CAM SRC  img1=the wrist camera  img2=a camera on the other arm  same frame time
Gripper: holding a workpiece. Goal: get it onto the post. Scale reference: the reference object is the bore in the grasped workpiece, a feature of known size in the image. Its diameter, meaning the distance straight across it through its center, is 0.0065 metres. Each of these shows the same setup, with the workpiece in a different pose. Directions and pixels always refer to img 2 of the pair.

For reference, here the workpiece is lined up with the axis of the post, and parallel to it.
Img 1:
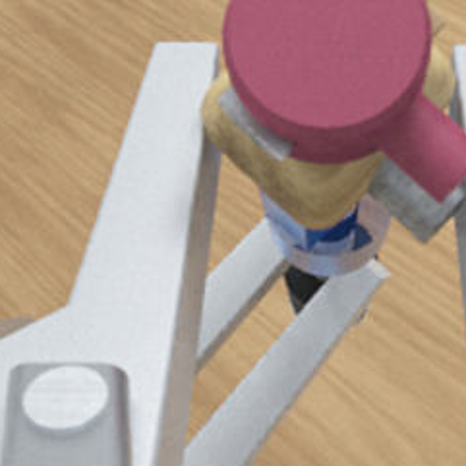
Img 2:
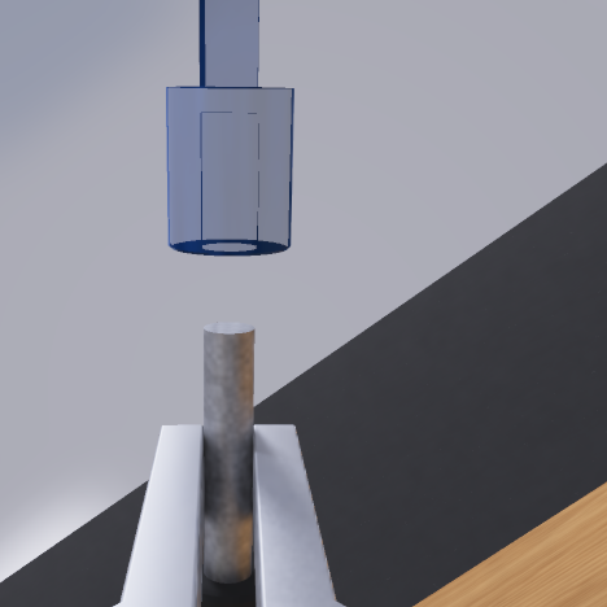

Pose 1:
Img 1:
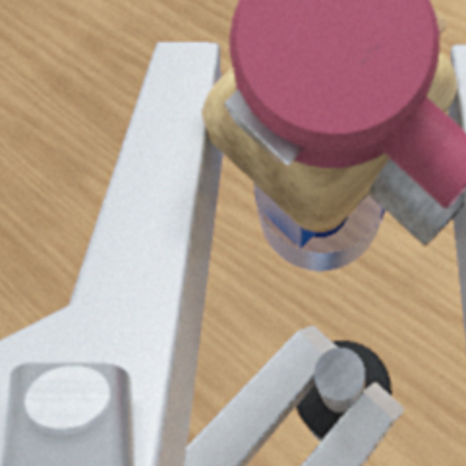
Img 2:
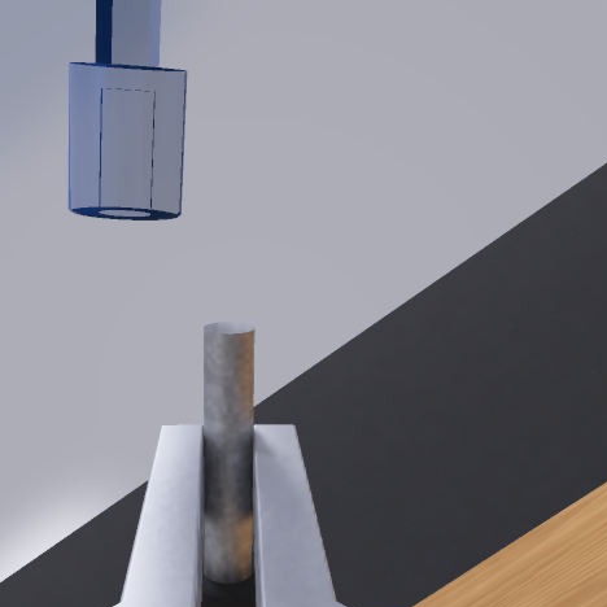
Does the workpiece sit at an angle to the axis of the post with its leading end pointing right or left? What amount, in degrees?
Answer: Left, 3°
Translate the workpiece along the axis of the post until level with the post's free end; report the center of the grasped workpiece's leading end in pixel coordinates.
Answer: (127, 306)
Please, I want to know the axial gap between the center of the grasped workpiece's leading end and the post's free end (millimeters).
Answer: 11.8 mm

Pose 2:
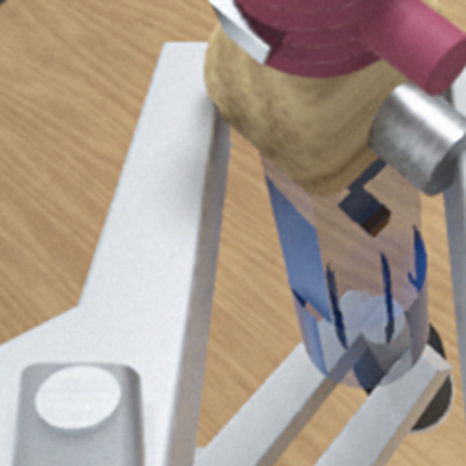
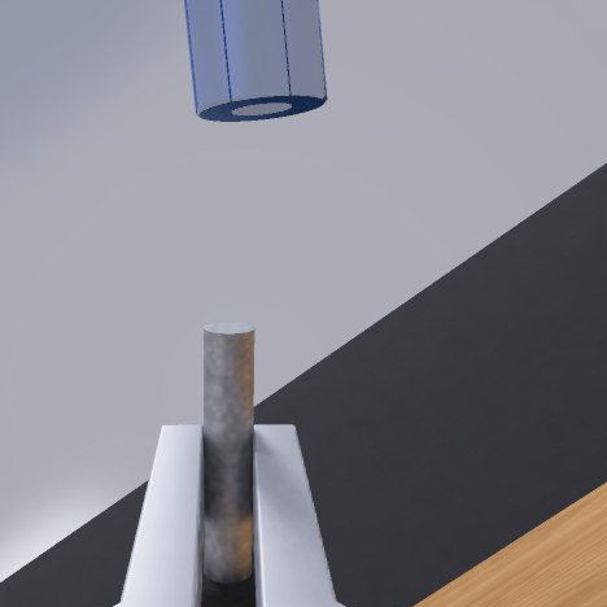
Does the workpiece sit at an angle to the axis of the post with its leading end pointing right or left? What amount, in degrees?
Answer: Right, 6°
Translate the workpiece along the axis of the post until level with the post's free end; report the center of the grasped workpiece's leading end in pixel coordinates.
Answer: (258, 335)
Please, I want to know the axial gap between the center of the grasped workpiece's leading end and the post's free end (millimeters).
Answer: 24.5 mm

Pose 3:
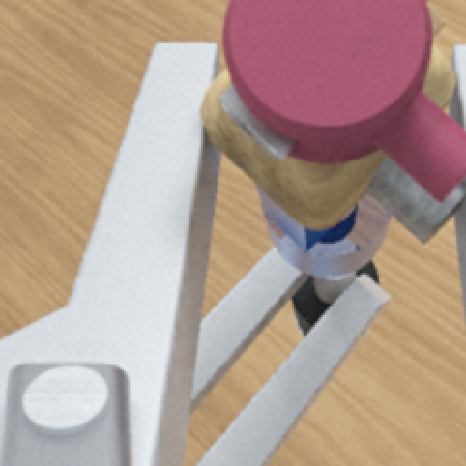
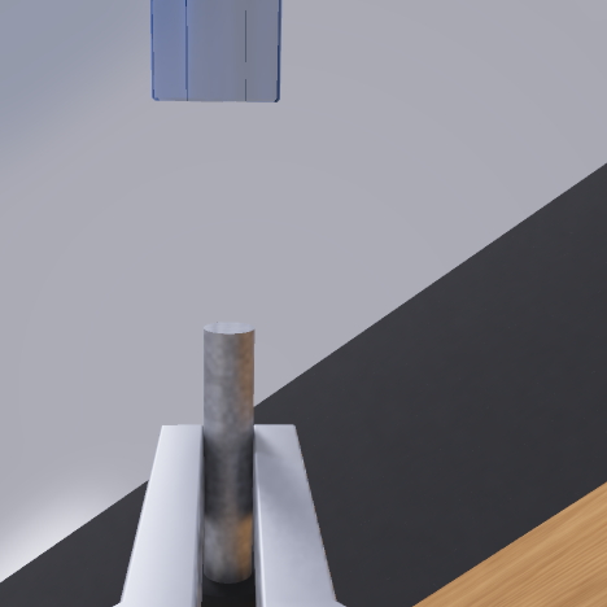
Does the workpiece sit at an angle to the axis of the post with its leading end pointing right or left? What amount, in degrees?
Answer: 0°
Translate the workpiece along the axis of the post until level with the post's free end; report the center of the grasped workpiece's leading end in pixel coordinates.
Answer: (216, 326)
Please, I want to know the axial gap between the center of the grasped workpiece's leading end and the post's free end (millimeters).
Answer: 25.2 mm

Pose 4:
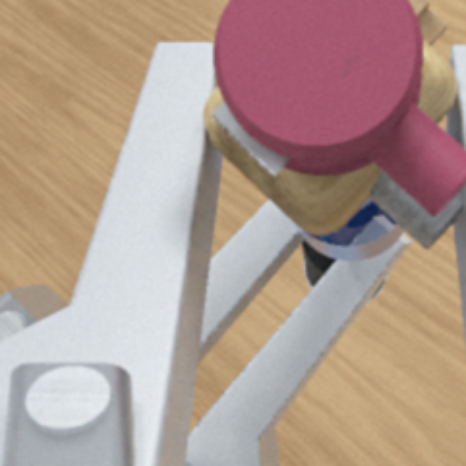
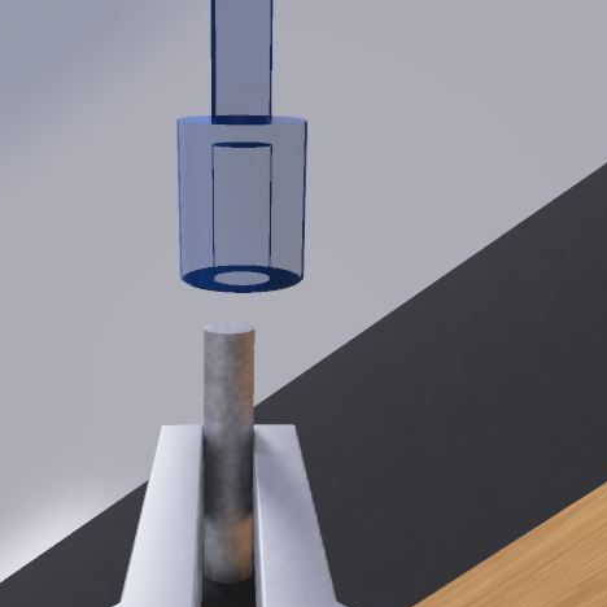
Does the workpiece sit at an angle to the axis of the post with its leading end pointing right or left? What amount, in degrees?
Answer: 0°
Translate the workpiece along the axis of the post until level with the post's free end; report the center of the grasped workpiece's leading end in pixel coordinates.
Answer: (241, 331)
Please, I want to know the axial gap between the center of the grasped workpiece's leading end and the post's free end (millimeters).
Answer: 6.2 mm

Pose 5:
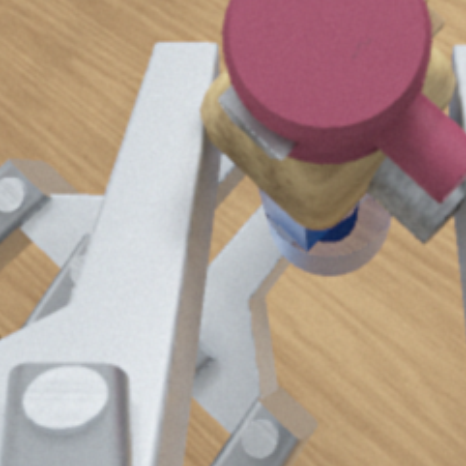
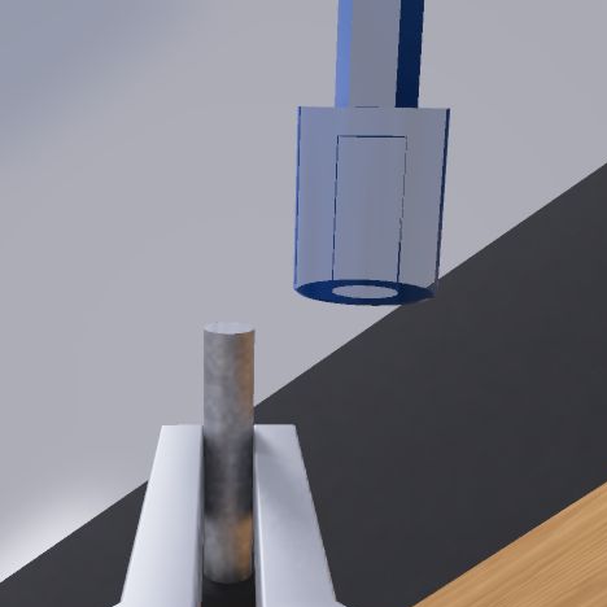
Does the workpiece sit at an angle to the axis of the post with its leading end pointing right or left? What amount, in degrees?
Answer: 0°
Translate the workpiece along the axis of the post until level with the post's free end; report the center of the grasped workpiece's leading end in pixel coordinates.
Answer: (361, 366)
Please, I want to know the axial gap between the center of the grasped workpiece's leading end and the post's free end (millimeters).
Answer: 7.6 mm
